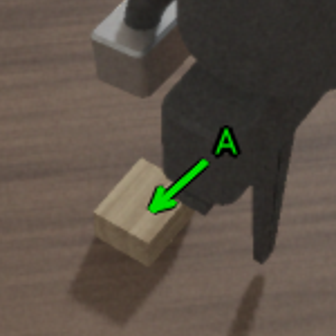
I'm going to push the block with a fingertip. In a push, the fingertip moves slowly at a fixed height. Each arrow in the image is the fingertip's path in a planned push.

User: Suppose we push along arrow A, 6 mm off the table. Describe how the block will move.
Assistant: It slides along with almost no turn.
